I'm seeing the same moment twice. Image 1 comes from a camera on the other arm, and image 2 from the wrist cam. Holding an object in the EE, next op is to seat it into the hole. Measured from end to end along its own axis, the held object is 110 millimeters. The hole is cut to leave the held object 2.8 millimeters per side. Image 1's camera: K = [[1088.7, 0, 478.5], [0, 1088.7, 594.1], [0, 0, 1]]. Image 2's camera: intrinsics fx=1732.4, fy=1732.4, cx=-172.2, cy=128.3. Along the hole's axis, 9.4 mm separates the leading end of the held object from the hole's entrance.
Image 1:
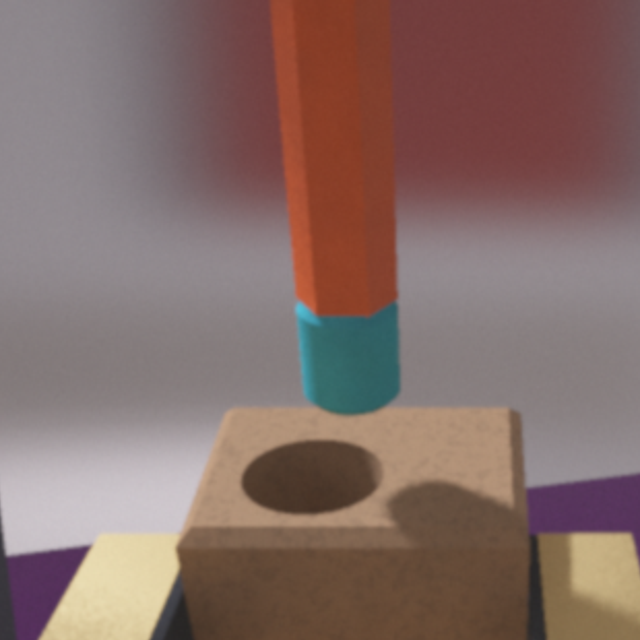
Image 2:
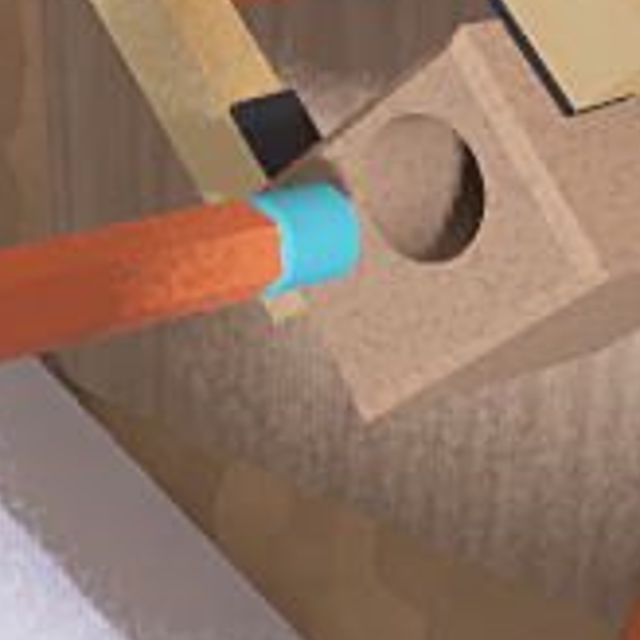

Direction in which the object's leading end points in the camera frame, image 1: [-0.02, 0.79, 0.61]
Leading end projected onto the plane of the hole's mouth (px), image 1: [358, 473]
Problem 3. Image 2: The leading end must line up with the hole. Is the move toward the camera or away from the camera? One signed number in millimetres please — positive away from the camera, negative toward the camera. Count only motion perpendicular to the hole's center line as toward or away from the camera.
-5
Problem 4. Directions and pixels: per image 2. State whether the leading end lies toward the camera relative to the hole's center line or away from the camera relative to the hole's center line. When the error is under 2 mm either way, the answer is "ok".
Away
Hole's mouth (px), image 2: [420, 188]
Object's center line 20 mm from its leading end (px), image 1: [341, 206]
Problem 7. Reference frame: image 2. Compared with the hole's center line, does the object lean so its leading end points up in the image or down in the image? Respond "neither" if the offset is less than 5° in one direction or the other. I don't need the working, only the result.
neither
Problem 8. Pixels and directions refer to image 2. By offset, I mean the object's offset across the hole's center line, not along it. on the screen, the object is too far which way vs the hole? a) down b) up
a
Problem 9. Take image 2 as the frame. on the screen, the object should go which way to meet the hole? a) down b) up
b
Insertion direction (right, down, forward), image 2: [0.85, -0.12, 0.51]
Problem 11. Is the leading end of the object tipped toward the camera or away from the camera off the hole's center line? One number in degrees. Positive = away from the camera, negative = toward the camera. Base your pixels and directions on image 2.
-1
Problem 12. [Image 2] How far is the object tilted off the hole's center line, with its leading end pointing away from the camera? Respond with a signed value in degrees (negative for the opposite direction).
-1
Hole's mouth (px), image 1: [312, 475]
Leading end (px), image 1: [352, 397]
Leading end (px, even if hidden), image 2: [328, 228]
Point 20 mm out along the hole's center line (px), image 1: [293, 303]
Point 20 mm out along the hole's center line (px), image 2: [281, 217]
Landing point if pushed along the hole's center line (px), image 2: [391, 214]
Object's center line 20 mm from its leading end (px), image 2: [180, 263]
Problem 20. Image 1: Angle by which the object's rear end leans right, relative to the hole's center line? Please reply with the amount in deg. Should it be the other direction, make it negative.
+1
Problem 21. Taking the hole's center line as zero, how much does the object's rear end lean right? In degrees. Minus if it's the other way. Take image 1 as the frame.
+1
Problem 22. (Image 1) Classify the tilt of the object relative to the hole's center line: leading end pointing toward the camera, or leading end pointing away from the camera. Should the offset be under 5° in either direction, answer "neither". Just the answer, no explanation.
neither
